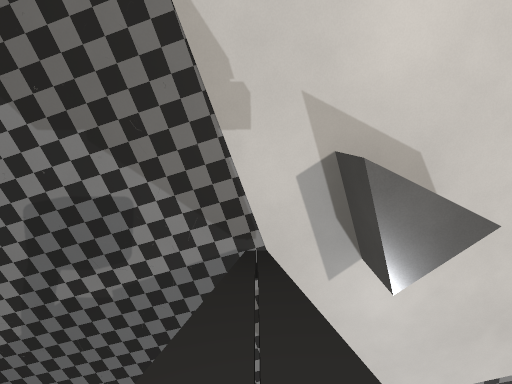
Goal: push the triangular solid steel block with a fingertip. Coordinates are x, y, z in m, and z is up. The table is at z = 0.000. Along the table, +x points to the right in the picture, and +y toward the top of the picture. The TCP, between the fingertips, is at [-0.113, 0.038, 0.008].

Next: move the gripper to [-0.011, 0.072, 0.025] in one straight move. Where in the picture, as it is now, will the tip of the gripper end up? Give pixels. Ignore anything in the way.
[469, 212]

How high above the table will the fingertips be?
0.025 m

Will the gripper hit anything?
Yes.

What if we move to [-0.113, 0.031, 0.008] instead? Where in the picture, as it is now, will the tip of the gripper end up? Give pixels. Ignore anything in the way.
[256, 264]
